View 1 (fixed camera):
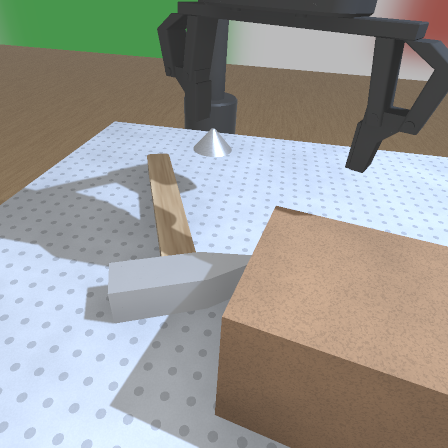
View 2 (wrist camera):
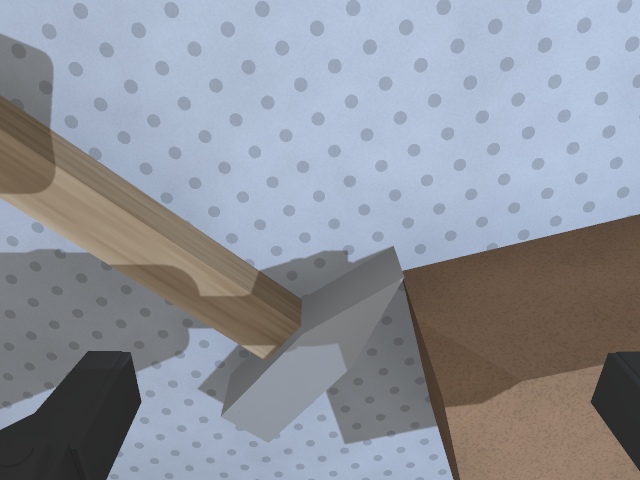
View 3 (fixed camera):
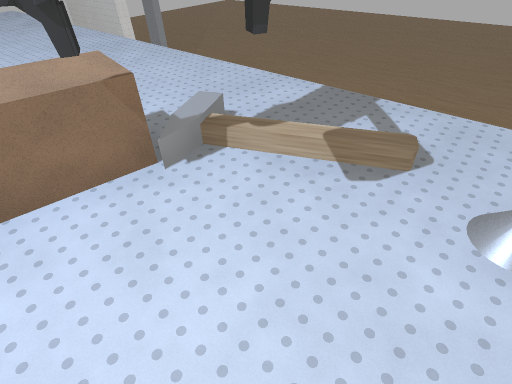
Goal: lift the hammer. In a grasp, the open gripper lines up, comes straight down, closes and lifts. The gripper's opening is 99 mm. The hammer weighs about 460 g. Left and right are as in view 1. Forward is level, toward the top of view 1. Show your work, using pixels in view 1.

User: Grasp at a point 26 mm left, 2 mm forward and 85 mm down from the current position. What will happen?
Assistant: Open fingertips: (171, 220) and (276, 275)
Their height above the table: 11 mm
Way in: a finger hits the box at (322, 217).
Answer: A finger hits the box on the way in.
